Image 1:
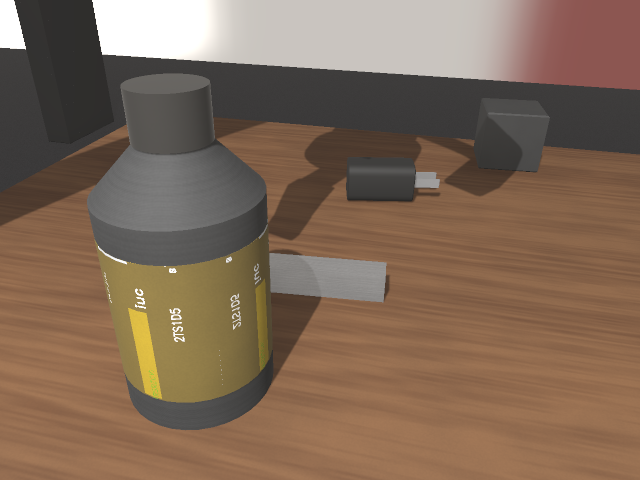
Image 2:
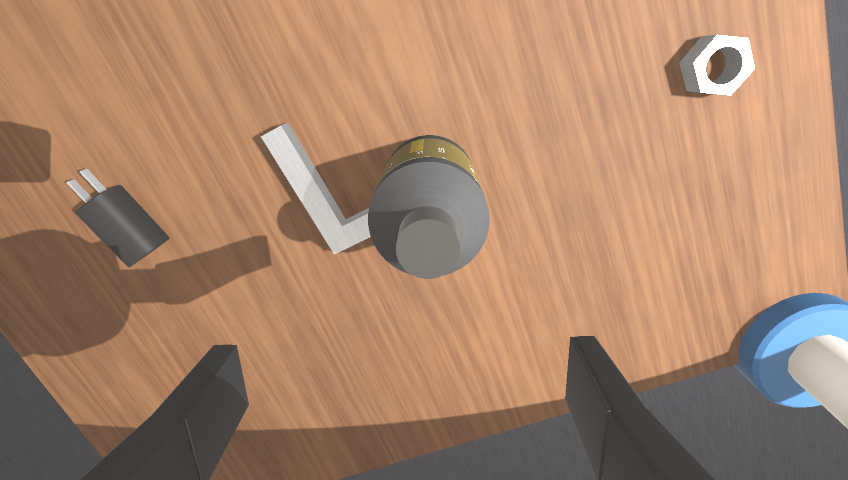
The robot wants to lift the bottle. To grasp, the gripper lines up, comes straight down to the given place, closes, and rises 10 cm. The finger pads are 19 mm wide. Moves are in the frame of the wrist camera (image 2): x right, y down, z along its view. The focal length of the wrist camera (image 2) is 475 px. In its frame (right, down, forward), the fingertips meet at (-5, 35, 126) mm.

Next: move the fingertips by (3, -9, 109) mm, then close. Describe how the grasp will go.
The fingers miss it, and close on air.

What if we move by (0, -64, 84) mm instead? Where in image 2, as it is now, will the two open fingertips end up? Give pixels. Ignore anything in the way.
(315, 178) and (509, 171)

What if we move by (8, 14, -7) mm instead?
(262, 437) and (606, 430)

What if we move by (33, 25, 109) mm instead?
(393, 363) and (568, 359)

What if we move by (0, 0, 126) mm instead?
(333, 307) and (495, 303)
